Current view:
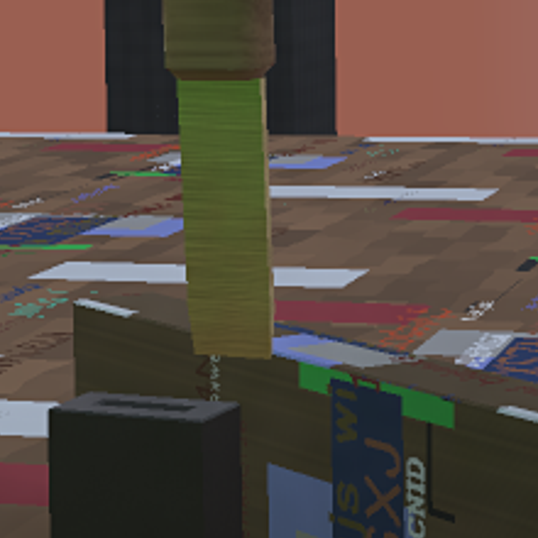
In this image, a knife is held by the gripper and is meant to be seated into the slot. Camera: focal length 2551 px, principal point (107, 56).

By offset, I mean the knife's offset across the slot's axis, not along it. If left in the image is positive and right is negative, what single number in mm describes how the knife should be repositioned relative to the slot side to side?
+14.8 mm

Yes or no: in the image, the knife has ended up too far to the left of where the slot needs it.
No

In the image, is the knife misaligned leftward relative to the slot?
No

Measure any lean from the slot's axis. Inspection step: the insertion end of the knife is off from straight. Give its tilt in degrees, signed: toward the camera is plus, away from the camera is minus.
-3.5°

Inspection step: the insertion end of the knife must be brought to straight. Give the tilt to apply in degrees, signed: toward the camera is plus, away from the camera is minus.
3.5°

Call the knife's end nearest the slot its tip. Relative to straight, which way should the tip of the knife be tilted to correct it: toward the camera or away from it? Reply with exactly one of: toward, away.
toward

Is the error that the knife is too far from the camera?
No
